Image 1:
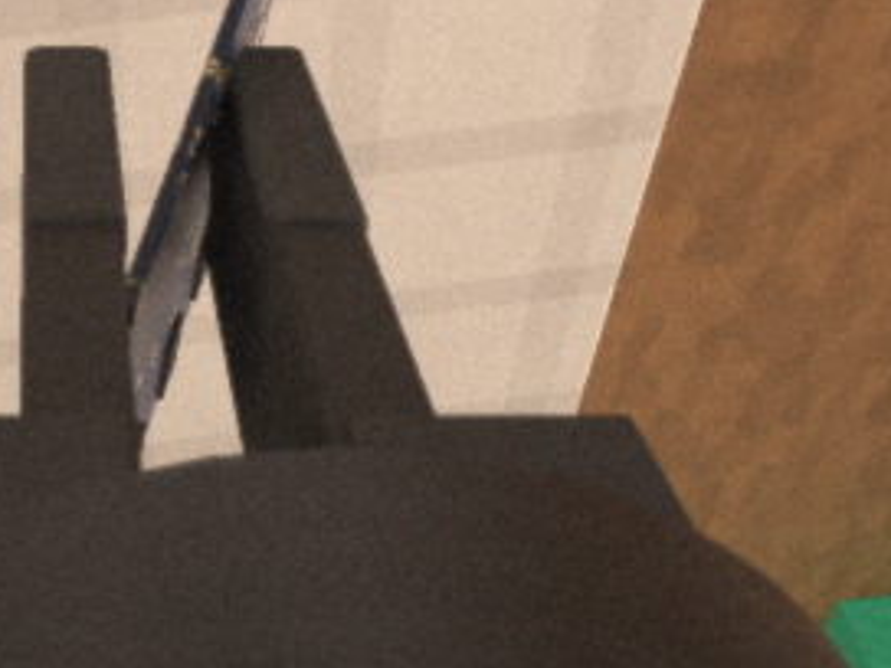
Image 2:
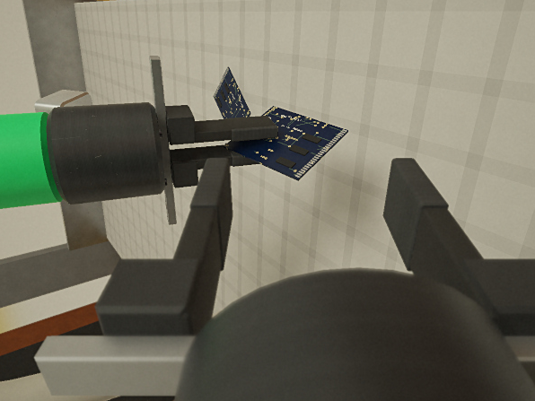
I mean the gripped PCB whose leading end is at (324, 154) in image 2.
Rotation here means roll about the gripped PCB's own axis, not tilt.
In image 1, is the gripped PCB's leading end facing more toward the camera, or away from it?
Away

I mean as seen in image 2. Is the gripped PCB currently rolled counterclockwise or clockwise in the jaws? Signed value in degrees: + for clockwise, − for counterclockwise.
-20

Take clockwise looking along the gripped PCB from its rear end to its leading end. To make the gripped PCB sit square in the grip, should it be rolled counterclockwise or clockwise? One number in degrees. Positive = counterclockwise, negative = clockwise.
20
